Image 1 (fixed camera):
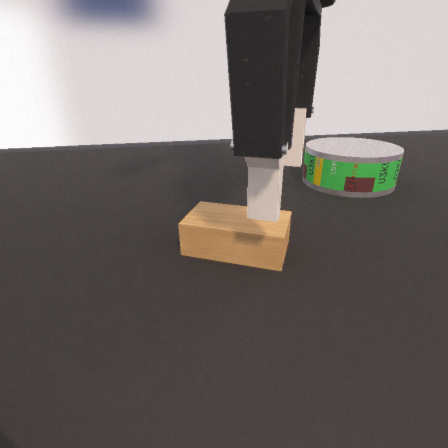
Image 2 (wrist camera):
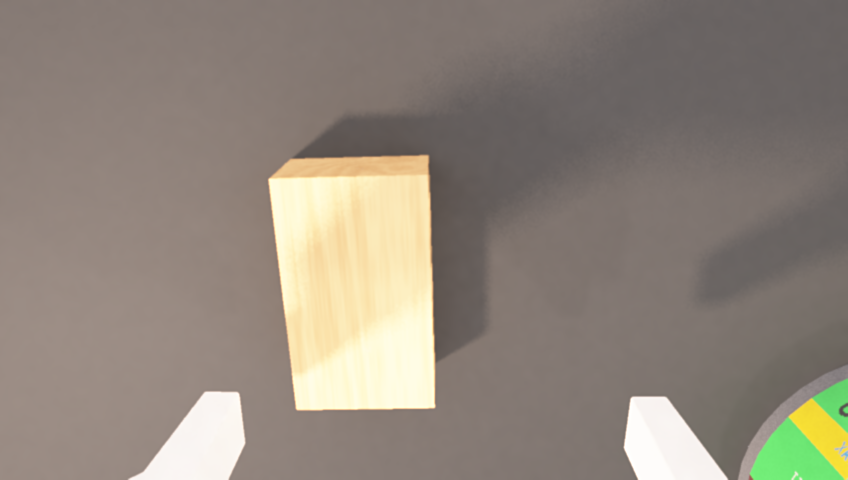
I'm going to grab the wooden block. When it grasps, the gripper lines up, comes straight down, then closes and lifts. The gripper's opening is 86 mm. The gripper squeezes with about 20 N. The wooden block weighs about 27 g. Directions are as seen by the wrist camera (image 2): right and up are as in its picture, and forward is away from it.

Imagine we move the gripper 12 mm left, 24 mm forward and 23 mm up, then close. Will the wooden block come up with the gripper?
Yes

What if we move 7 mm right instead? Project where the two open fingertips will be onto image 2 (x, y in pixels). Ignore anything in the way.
(271, 418) and (657, 423)

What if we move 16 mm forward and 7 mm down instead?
(261, 427) and (606, 431)

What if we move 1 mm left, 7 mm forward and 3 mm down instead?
(244, 421) and (611, 426)
